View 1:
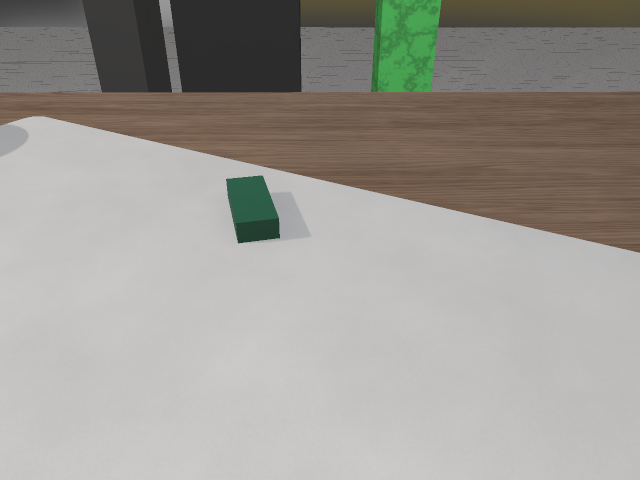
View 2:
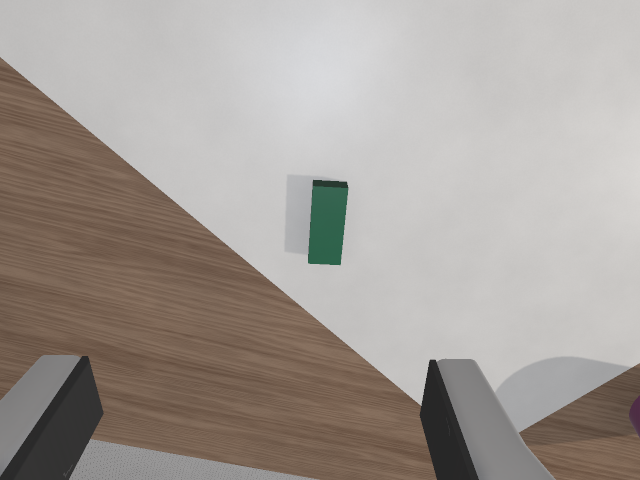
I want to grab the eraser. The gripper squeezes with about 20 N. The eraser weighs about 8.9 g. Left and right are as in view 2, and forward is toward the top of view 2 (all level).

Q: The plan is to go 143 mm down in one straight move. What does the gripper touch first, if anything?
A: Nothing
